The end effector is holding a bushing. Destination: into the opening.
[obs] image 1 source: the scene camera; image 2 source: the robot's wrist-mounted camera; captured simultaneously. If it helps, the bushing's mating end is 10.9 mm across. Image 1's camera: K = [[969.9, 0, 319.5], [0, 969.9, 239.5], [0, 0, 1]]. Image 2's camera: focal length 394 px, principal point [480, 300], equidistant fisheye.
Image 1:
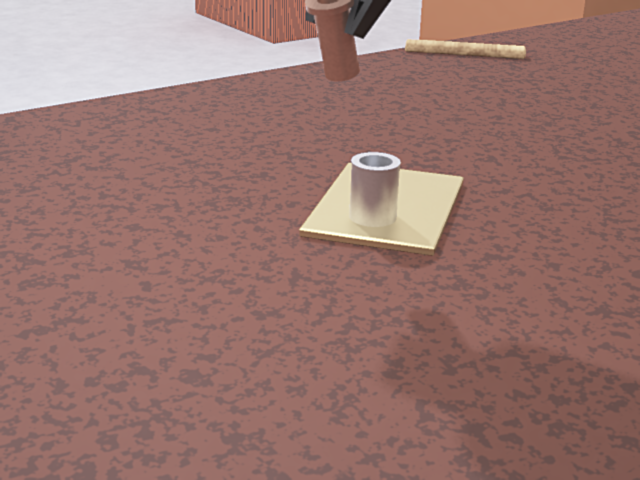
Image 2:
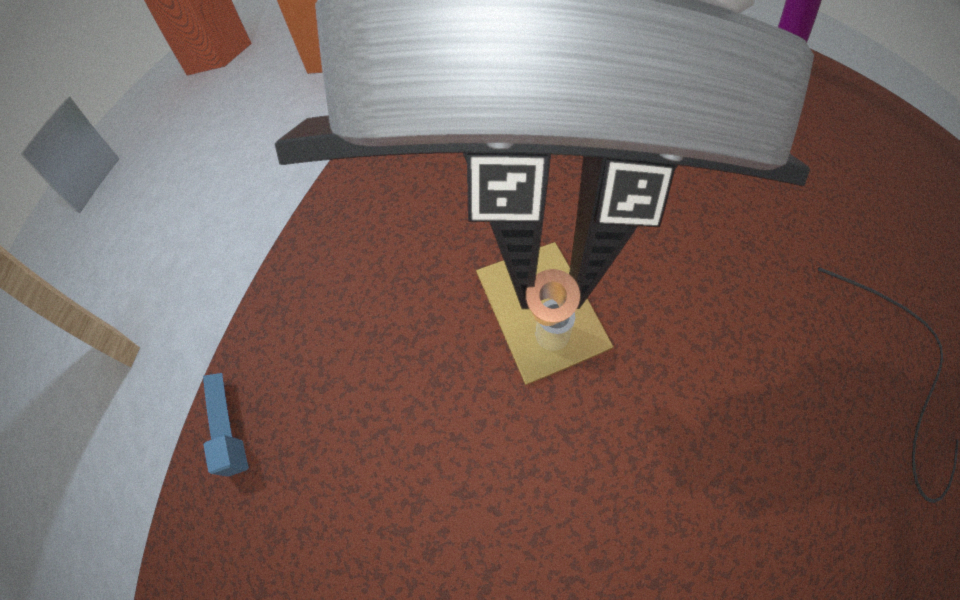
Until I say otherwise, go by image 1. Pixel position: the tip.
[342, 72]
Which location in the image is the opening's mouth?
[375, 161]
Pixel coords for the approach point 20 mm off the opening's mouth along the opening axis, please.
[379, 102]
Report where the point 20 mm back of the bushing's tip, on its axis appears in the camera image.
[332, 13]
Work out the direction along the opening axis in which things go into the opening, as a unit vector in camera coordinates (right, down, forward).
[-0.03, 0.90, 0.43]
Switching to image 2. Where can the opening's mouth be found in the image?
[556, 316]
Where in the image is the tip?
[548, 309]
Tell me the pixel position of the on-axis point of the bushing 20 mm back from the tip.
[552, 298]
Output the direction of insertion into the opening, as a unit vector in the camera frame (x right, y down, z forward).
[0.09, 0.46, 0.88]
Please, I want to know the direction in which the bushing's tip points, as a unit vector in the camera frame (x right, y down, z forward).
[0.11, 0.18, 0.98]
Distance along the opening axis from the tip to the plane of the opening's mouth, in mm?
31 mm
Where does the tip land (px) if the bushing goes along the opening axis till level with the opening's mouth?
[543, 343]
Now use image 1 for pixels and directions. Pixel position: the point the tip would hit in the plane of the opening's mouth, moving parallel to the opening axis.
[339, 166]
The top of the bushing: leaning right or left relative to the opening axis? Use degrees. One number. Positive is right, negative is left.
-10.4
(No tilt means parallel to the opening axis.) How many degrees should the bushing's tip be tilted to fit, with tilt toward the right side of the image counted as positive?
-10.4°
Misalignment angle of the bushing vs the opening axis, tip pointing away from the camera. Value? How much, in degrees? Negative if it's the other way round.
13.3
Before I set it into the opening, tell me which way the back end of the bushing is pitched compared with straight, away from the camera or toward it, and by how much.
Toward the camera by 13.3°
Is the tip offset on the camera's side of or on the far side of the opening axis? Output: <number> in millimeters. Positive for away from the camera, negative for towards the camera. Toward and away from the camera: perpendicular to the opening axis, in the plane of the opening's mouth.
-7
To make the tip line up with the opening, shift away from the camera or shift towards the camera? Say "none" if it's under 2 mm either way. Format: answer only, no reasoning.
Away
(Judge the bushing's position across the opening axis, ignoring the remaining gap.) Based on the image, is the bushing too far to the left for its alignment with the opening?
Yes
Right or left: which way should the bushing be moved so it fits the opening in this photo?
right
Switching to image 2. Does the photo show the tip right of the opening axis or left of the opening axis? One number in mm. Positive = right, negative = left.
-3
